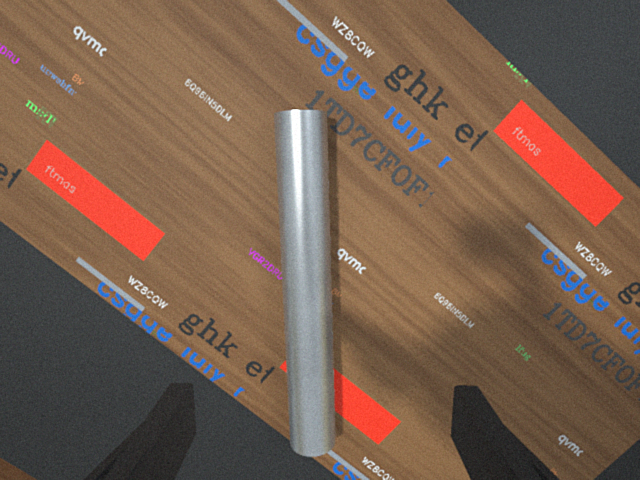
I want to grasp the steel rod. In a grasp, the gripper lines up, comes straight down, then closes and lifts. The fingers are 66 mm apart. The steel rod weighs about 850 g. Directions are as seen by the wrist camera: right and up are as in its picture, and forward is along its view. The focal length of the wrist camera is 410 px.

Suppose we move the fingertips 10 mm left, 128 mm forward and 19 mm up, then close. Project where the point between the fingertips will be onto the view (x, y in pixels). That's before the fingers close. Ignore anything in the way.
[303, 283]

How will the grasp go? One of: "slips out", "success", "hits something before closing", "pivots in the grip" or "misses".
success

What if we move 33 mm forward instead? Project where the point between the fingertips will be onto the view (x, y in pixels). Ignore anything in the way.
[322, 369]

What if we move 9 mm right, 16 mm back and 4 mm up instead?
[364, 422]

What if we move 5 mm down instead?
[323, 430]

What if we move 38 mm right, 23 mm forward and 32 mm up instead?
[442, 276]
